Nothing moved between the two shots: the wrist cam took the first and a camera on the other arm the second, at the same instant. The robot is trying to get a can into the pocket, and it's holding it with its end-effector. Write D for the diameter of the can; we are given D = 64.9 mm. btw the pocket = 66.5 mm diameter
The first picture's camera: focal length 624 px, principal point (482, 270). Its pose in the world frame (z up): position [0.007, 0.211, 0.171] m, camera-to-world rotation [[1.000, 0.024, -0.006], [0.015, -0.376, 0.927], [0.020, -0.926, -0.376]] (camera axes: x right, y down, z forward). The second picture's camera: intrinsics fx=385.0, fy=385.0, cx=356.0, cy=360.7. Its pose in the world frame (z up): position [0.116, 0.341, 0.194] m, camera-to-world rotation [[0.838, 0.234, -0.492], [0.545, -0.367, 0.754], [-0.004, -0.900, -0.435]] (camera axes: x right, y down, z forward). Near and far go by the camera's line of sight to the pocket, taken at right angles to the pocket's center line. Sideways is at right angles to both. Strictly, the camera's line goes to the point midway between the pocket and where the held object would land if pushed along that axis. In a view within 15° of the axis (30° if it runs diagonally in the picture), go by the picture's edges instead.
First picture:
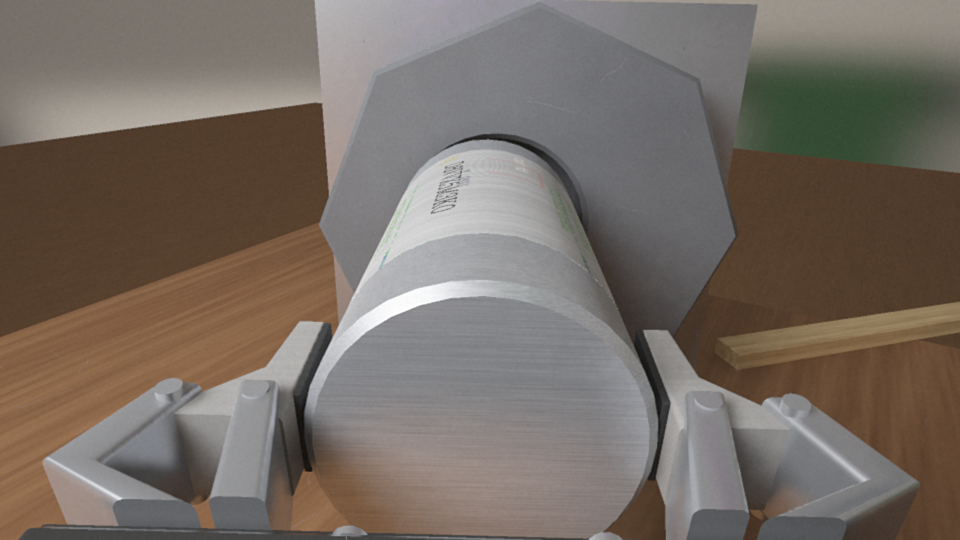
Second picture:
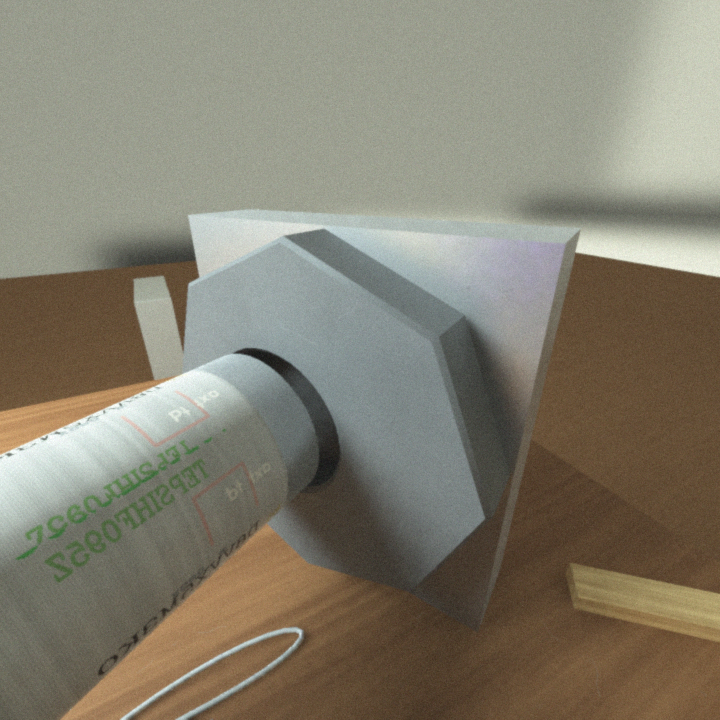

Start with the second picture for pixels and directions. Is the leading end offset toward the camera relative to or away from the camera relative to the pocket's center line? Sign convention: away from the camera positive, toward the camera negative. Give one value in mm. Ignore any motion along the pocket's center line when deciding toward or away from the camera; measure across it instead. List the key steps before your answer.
The second picture: leading end at (262, 422), pocket at (274, 424)
The first picture: leading end at (486, 225), pocket at (495, 226)
Let g be the gap along the axis, d the offset away from the second picture's camera, and s the offset downward in the second picture
s ≈ -3.4 mm
In the second picture it looks 3.8 mm out along the axis: 0.83 g + 0.56 d + 0.01 s = 3.8
In the first picture it looks -3.5 mm across the axis (right is positive): -0.77 d + 0.63 s = -3.5
Solving: g = 3.4 mm, d = 1.8 mm
=> +1.8

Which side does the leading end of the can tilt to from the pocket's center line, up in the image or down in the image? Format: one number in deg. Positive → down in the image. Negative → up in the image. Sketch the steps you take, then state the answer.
Leading end at (262, 422)
50 mm back along its center line: (152, 496)
If it were straight, that would be at (152, 496)
The difference has a component of 0.0 px down in the image
At about 3.01 px/mm, that's 0.0 / 3.01 = 0.0 mm
Its back end leans asin(0.0 / 50) = 0° that way
=> 0

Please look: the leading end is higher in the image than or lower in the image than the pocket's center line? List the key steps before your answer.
Leading end at (262, 422), pocket at (274, 424)
Gap along the axis ≈ 3.4 mm
Pushed straight in, it lands at (267, 418)
Its miss has a component of 7.9 px up in the image
Scale that way ≈ 2.3 px/mm
Offset = 7.9 / 2.3 = 3.4 mm
=> higher
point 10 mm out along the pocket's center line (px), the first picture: (495, 235)
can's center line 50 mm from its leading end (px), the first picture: (484, 277)
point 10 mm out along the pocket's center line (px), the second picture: (257, 436)
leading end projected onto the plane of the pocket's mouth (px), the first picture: (486, 222)
